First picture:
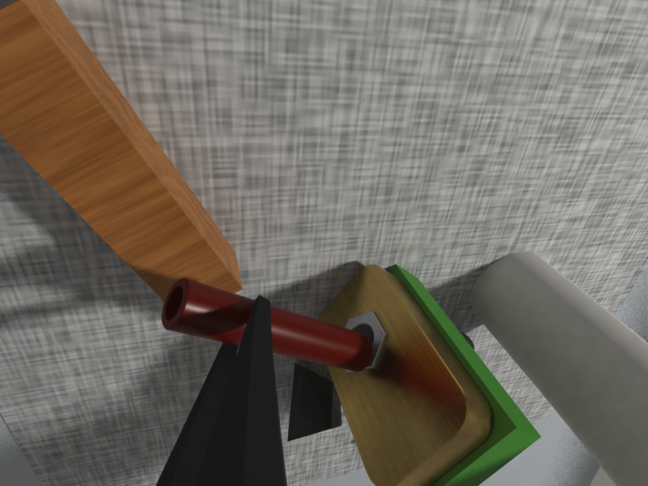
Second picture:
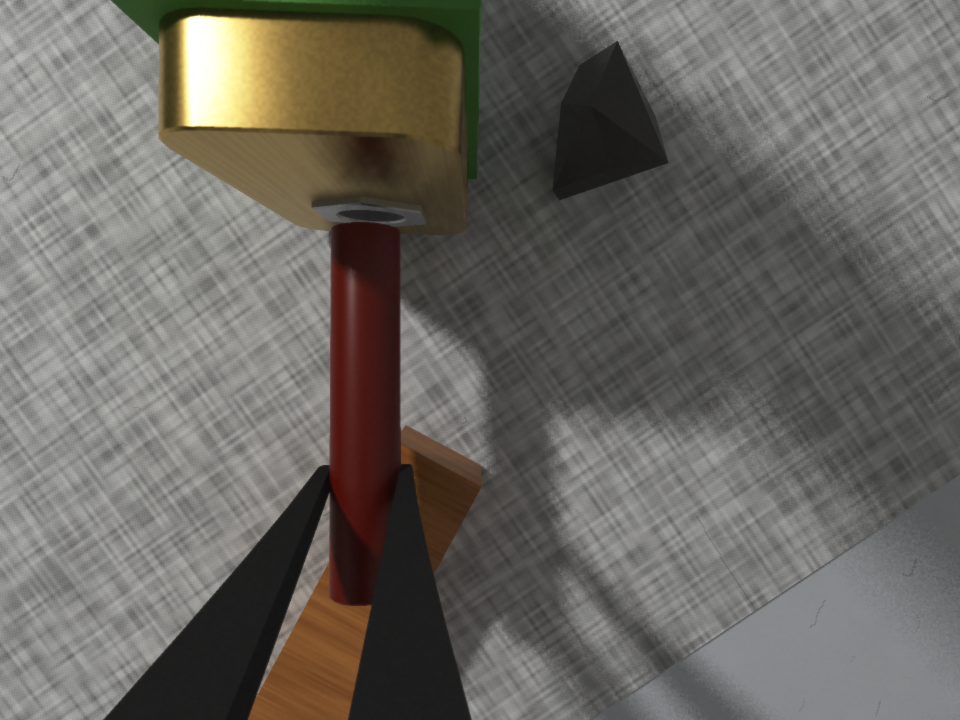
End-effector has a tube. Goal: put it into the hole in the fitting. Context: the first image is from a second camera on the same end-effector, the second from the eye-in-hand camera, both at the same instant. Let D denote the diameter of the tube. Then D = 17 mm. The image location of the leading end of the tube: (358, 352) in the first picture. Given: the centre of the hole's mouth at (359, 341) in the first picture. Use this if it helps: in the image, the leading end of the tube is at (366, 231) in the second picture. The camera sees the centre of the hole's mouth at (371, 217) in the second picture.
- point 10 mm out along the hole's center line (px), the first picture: (344, 334)
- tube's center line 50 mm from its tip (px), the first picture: (270, 328)
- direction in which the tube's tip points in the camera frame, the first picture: [0.71, 0.34, 0.61]
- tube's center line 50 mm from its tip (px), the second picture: (365, 434)
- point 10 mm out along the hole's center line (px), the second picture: (370, 255)
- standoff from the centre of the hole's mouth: 5.2 mm
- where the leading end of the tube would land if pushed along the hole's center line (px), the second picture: (366, 210)
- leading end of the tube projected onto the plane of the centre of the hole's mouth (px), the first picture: (365, 355)

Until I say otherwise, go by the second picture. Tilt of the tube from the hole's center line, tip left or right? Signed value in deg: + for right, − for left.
-1.3

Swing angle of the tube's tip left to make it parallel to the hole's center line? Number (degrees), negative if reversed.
-1.3

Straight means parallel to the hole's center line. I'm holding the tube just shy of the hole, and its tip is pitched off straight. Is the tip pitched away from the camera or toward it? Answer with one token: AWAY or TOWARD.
AWAY

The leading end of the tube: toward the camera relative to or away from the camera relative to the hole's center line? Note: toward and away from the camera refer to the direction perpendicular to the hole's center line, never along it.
toward

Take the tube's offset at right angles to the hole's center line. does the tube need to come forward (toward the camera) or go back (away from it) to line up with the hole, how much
back, 8.5 mm

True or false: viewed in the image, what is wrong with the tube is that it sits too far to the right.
False
